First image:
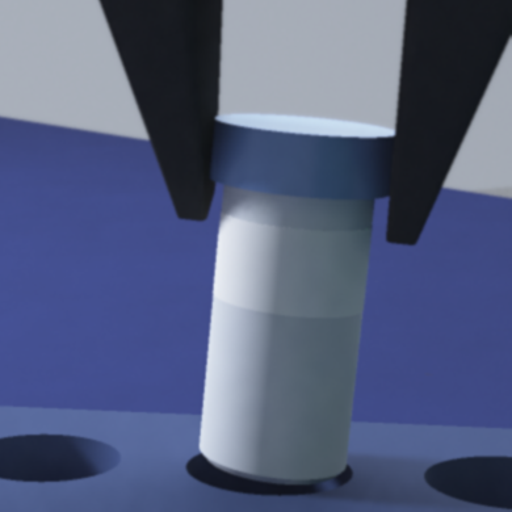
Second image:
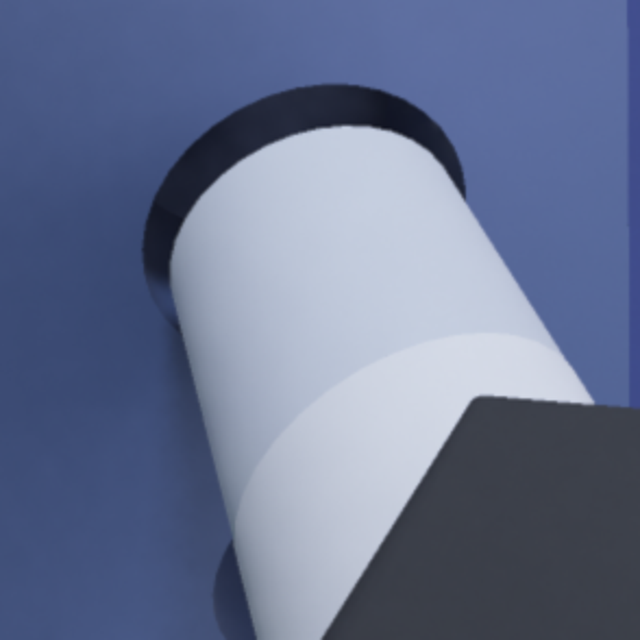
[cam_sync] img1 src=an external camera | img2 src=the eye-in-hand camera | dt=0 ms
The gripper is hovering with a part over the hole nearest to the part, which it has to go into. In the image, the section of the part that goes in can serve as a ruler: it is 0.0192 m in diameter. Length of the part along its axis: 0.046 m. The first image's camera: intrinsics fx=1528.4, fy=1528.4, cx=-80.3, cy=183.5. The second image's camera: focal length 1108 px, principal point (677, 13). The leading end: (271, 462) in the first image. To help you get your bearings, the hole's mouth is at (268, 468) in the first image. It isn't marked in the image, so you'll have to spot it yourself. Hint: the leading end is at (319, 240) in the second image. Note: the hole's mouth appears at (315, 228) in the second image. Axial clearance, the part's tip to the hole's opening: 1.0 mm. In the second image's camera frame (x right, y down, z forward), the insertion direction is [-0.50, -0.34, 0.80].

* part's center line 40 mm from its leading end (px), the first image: (300, 167)
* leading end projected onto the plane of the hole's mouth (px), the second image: (316, 233)
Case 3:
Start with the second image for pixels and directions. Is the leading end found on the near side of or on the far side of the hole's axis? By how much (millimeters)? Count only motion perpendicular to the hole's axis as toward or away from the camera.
far side, 0.4 mm
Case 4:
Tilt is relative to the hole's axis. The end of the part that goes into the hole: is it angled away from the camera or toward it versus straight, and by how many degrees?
Toward the camera, 5°
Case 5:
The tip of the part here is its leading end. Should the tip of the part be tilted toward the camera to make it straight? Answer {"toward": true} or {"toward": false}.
{"toward": false}
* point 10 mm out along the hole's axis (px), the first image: (268, 396)
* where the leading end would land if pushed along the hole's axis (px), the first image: (271, 469)
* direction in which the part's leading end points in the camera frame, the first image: [-0.06, 0.99, 0.15]
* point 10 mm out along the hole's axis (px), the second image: (353, 307)
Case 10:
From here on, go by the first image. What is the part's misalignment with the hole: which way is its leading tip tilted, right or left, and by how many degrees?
Left, 5 degrees
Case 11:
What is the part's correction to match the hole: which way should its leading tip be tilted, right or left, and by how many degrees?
Right, 5 degrees
